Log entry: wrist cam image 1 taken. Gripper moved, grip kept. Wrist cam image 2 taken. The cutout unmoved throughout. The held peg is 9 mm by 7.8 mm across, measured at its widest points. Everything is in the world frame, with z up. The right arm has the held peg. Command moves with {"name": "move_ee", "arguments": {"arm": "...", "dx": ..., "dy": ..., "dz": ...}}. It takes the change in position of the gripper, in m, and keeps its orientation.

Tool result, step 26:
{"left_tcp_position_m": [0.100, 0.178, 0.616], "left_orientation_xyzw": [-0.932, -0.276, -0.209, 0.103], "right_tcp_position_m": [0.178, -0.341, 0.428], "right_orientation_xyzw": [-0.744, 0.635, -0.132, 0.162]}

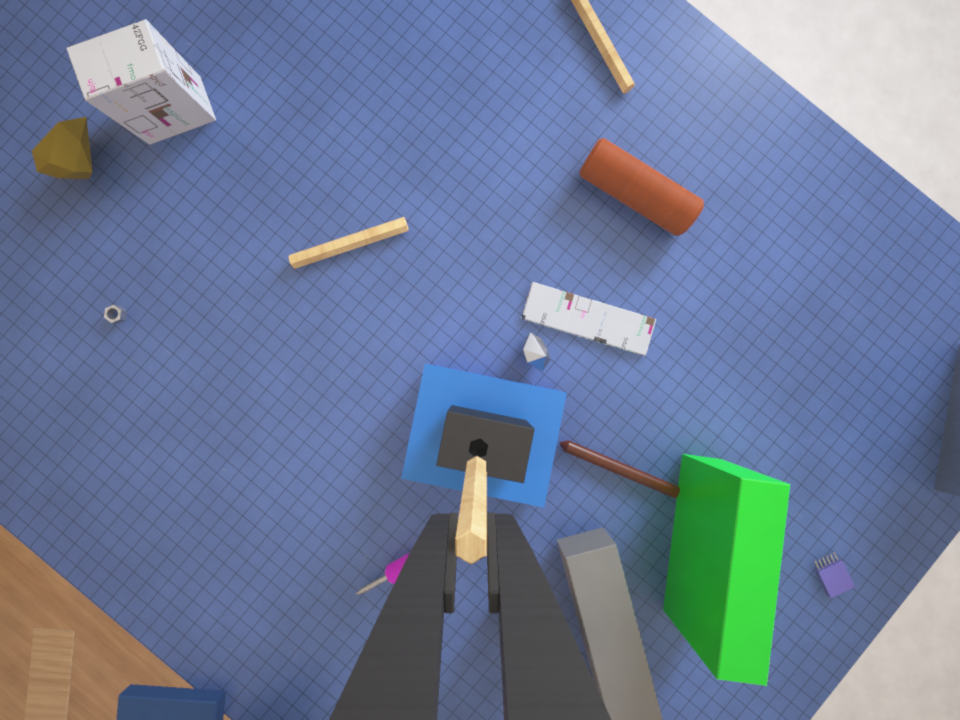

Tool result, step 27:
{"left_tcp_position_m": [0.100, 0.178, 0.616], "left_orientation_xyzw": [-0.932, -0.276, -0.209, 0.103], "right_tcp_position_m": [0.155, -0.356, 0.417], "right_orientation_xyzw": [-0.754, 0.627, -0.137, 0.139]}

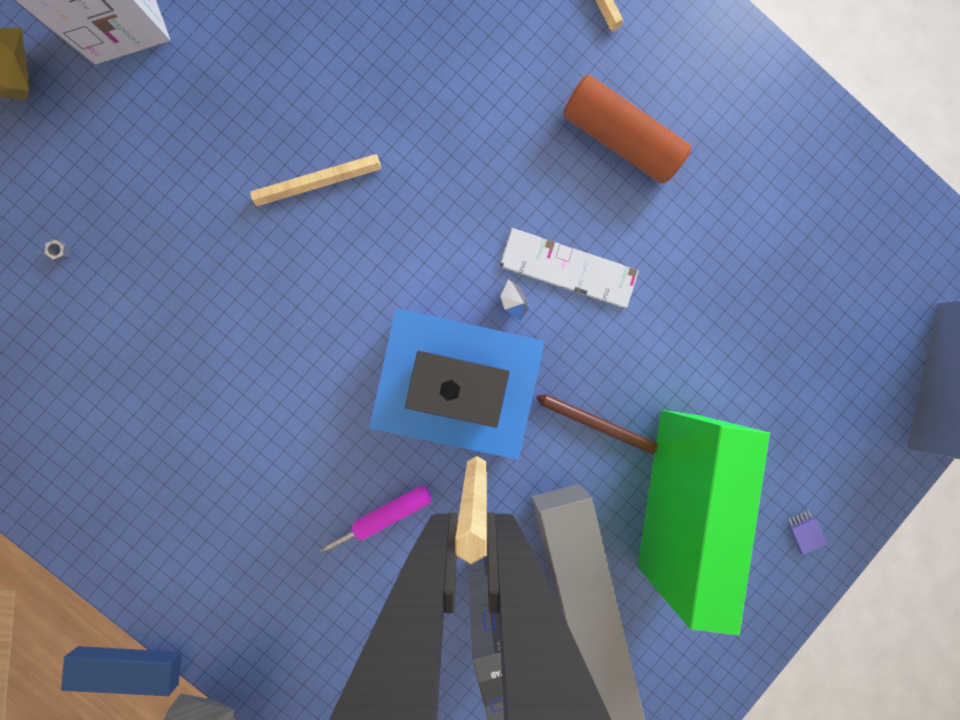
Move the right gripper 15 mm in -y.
{"name": "move_ee", "arguments": {"arm": "right", "dx": 0.000, "dy": -0.015, "dz": 0.000}}
